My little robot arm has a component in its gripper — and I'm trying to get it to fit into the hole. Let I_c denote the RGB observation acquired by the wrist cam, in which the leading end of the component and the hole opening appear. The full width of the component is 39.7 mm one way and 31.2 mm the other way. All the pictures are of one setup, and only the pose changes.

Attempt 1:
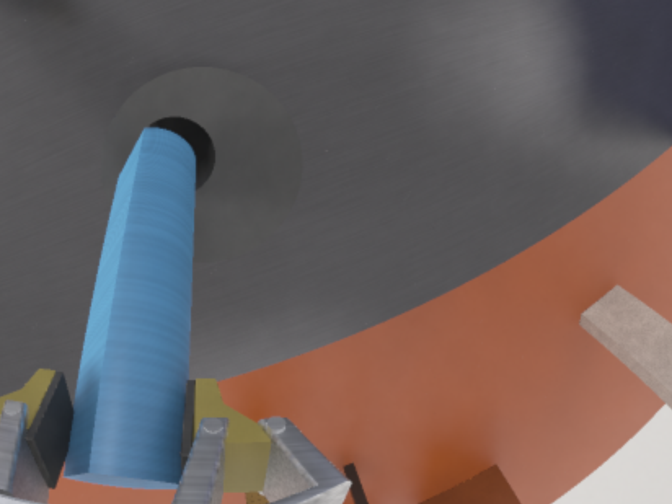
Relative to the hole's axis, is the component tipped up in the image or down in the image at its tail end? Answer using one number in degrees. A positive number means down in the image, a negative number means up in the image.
26.5
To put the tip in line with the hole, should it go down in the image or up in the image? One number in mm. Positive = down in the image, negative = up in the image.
0
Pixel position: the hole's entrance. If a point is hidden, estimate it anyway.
(174, 157)

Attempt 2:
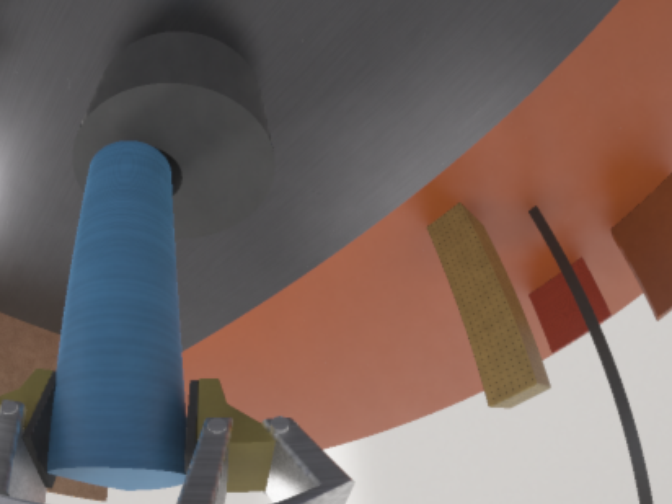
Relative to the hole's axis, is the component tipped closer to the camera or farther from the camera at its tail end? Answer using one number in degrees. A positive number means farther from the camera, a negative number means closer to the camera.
-5.2
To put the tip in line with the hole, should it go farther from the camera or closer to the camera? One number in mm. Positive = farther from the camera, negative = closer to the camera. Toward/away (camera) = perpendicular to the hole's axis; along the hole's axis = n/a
5
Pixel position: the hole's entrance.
(142, 176)

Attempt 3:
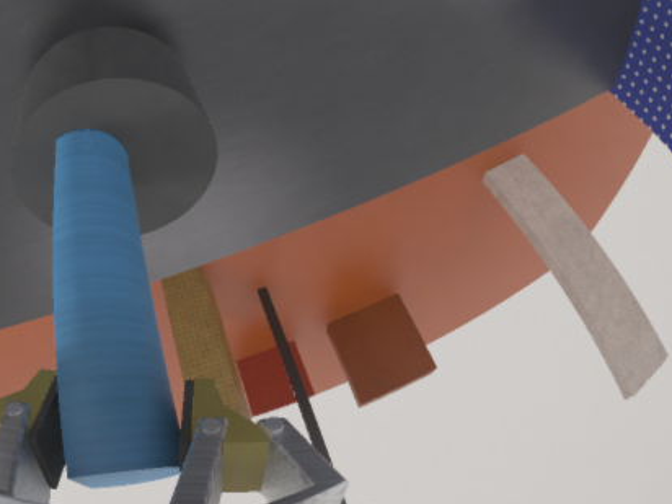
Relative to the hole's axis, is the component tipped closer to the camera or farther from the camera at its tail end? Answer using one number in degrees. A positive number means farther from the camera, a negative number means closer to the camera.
0.0
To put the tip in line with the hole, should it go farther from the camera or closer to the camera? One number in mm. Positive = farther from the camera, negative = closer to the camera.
0
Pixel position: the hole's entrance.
(86, 163)

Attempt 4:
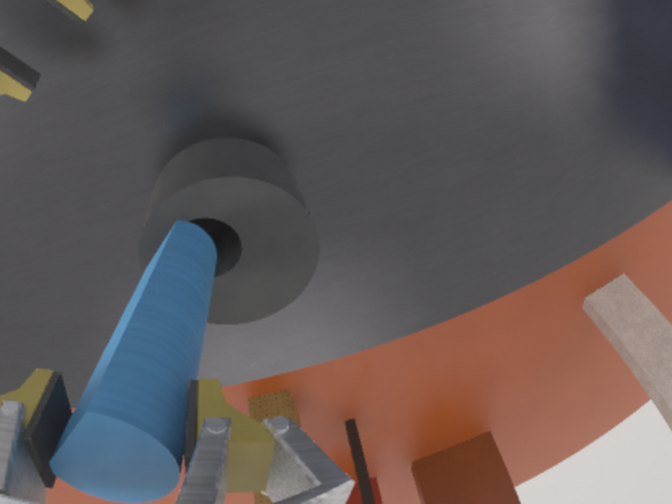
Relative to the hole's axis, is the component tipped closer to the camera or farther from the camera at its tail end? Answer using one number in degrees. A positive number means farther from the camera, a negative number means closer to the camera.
-11.2
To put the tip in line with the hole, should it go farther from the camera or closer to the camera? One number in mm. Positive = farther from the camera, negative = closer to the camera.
-1
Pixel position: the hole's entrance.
(205, 249)
